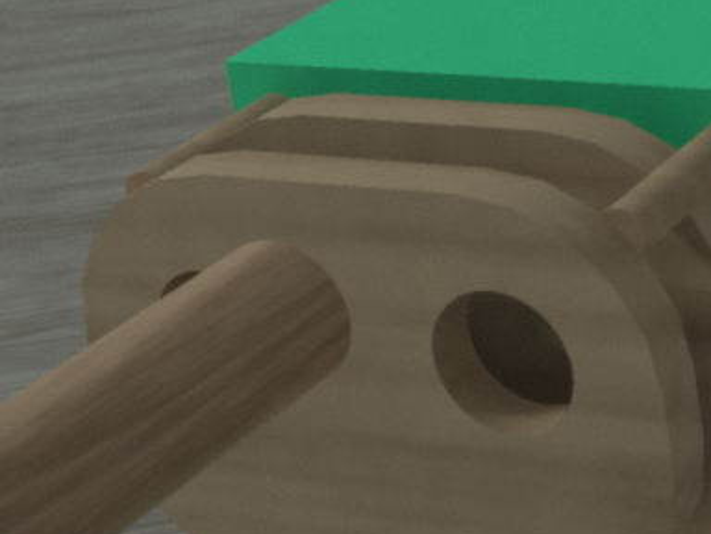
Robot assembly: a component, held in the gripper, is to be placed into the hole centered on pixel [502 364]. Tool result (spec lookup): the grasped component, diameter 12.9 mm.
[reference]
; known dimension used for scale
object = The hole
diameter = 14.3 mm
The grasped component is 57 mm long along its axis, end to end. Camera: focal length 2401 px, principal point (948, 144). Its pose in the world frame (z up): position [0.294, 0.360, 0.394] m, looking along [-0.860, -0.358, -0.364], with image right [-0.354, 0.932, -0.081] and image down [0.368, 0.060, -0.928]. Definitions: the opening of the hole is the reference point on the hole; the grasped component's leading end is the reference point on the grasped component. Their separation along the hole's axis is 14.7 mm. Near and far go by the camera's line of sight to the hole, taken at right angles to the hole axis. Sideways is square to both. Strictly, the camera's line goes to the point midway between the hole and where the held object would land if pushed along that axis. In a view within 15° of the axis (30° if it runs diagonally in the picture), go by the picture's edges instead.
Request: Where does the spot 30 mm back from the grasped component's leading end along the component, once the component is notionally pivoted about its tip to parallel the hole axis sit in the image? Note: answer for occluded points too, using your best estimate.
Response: (40, 488)

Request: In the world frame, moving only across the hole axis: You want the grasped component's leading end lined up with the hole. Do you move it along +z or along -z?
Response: -z

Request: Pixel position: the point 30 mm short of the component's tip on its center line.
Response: (33, 489)

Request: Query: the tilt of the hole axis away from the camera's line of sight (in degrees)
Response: 41.9°

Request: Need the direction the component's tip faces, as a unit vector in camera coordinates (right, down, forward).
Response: [0.37, -0.37, 0.85]

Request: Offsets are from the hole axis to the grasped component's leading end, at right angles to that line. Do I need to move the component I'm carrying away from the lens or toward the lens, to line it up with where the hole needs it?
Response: I need to move it toward the lens.

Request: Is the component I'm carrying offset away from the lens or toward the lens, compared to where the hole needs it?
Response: It's offset away from the lens.

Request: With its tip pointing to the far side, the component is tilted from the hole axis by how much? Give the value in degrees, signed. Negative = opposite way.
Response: -1.1

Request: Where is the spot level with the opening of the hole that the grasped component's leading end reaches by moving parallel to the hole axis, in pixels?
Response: (383, 239)

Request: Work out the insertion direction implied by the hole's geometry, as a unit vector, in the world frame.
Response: [-1.00, 0.00, 0.00]

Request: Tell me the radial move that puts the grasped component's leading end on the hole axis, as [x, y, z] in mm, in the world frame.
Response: [0.0, 10.2, -11.2]

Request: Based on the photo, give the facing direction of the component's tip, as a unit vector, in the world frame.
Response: [-1.00, 0.02, 0.00]

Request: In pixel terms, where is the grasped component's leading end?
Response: (285, 311)

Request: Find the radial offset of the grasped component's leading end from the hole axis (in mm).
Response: 15.1 mm
